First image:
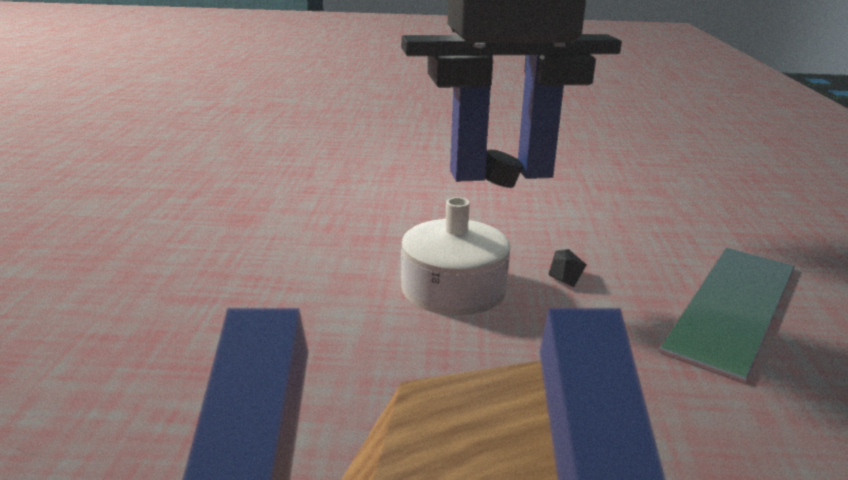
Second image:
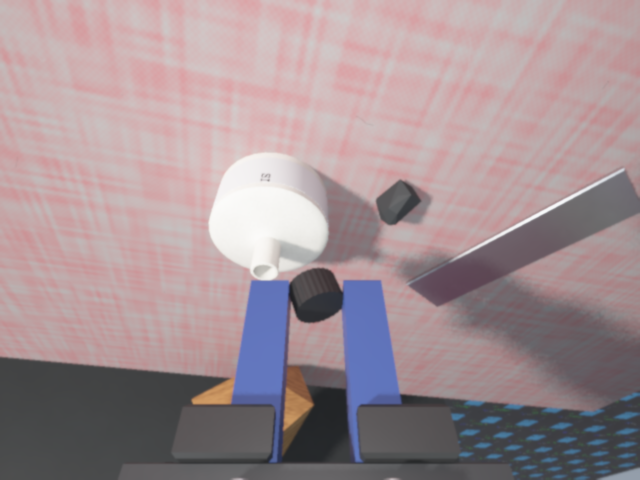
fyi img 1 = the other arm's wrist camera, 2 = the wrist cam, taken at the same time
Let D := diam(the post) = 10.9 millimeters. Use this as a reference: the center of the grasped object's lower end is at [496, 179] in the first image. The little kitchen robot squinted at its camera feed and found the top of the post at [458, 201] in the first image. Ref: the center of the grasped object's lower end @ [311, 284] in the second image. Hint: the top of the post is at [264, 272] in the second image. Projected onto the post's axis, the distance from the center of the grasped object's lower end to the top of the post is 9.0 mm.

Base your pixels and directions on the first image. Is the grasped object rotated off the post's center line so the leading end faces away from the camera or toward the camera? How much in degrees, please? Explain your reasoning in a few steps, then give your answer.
Leading end at [496, 179]
10 mm back along its center line: [504, 159]
If it were straight, that would be at [497, 158]
The difference has a component of 0.4 px away from the camera
At about 0.73 px/mm, that's 0.4 / 0.73 = 0.5 mm
Its tail end leans asin(0.5 / 10) = 3° that way, so its leading end points toward the camera
Answer: Toward, 3°
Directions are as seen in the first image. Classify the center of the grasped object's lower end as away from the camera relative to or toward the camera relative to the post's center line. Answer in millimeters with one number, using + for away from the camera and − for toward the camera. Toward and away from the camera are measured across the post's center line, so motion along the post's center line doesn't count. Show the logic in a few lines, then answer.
The first image: leading end at [496, 179], post at [458, 201]
The second image: leading end at [311, 284], post at [264, 272]
Let g be the gap along the axis, d the offset away from the first image's camera, and s the offset to the right in the first image
s ≈ 17.2 mm
In the first image it looks 11.5 mm out along the axis: 0.92 g + 0.4 d - 0.01 s = 11.5
In the second image it looks 2.3 mm out along the axis: 0.78 g - 0.63 d + 0.04 s = 2.3
Solving: g = 9.0 mm, d = 8.5 mm
Answer: 8.5
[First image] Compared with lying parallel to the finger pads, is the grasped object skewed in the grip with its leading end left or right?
Left
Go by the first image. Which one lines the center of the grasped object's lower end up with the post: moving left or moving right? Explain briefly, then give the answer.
Leading end at [496, 179], post at [458, 201]
Gap along the axis ≈ 9.0 mm
Pushed straight on, it lands at [495, 196]
Its miss has a component of 36.6 px right
Scale that way ≈ 2.13 px/mm
Offset = 36.6 / 2.13 = 17.2 mm
Answer: Left
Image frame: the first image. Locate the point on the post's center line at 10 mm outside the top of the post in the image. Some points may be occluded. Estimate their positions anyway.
[459, 181]
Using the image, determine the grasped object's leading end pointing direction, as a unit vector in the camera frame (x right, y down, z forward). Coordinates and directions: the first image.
[-0.34, 0.86, 0.39]
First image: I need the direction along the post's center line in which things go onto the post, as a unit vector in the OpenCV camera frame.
[-0.02, 0.90, 0.44]
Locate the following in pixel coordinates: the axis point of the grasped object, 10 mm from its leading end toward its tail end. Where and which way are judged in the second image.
[320, 305]
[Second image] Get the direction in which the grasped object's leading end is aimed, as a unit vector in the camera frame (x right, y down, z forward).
[-0.32, -0.69, 0.65]
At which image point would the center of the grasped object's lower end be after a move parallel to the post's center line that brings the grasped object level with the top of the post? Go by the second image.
[311, 265]
